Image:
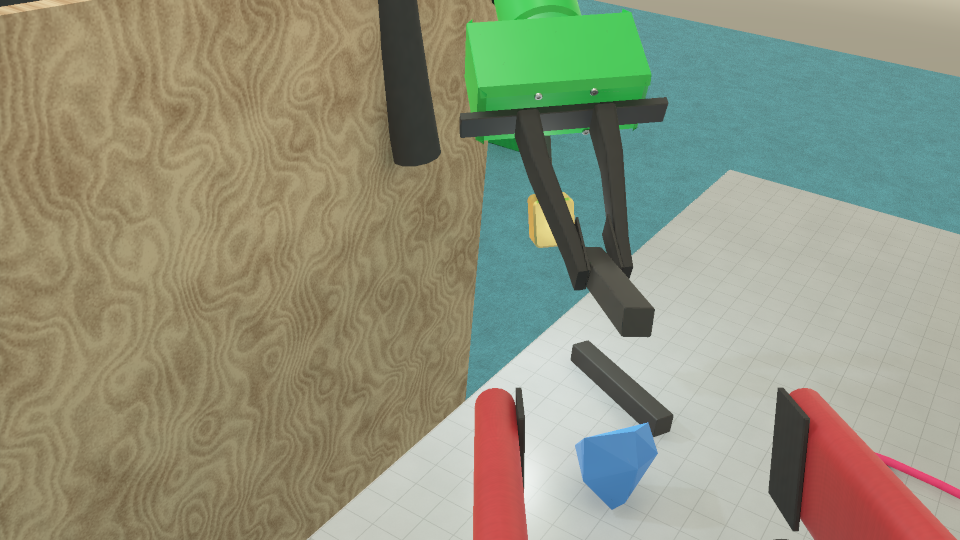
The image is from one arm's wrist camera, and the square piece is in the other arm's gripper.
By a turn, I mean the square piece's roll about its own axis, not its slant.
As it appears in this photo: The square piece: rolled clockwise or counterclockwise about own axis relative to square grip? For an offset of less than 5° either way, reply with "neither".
clockwise

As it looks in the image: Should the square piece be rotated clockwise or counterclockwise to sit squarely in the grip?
counterclockwise
